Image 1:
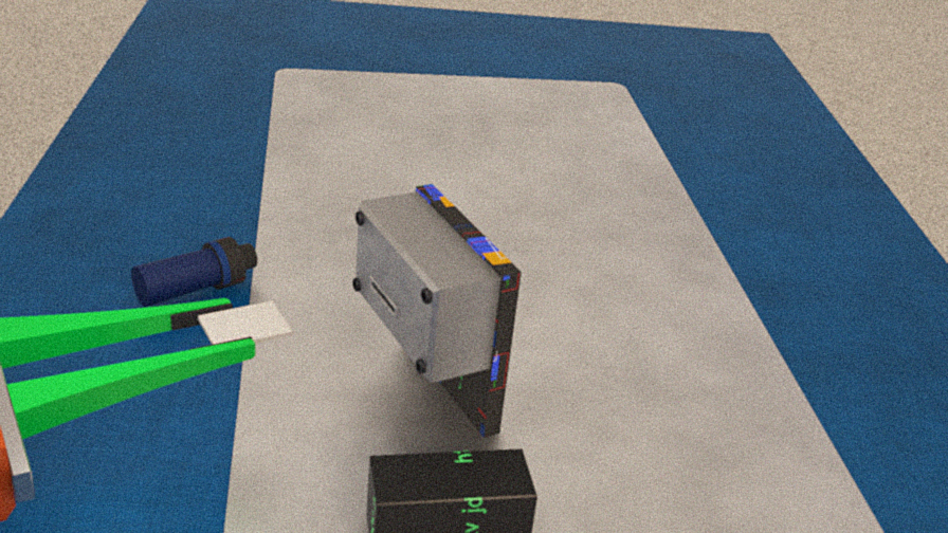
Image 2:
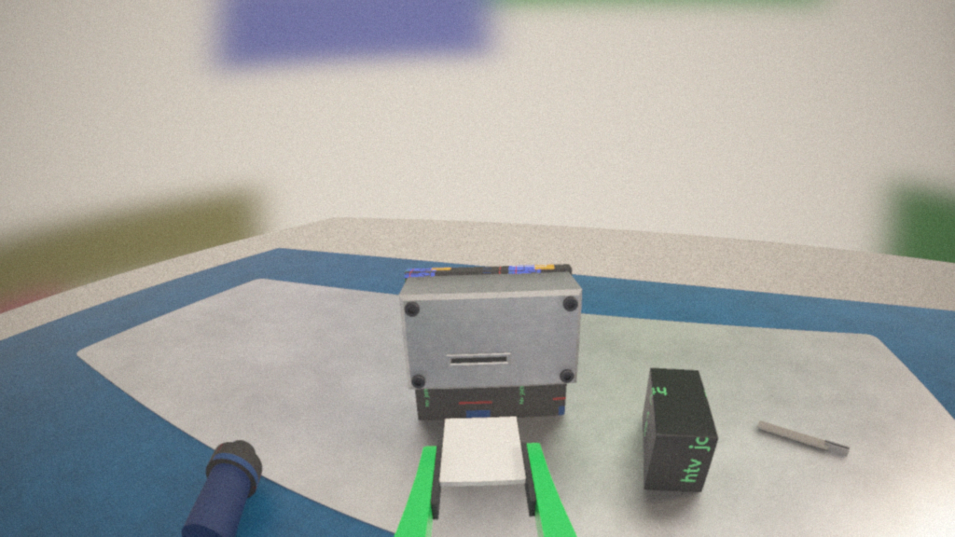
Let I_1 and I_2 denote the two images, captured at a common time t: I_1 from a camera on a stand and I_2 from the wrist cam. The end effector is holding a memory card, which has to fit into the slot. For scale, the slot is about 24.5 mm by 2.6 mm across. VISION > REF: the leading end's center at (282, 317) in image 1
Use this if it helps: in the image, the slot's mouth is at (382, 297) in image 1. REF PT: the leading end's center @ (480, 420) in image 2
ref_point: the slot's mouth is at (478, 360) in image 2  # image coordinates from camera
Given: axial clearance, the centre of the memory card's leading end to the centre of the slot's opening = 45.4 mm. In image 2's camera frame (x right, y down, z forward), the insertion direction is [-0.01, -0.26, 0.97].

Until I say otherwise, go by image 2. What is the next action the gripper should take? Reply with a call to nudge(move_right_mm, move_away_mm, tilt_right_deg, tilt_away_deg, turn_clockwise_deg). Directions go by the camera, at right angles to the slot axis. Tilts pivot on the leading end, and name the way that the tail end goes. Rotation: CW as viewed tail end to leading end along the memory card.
nudge(0.0, 0.0, 0, 0, 0)
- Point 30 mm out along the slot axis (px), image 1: (317, 310)
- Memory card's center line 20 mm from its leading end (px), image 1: (235, 327)
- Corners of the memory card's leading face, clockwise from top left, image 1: (272, 300), (292, 331), (292, 335), (272, 304)
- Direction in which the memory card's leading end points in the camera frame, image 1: [0.88, -0.18, 0.44]
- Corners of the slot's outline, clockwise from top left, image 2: (450, 358), (507, 357), (507, 362), (450, 364)
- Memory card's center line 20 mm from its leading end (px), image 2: (481, 457)
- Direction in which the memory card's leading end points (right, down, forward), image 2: [-0.01, -0.26, 0.97]
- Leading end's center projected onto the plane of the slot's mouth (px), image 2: (478, 360)
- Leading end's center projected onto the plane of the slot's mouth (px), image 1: (382, 297)
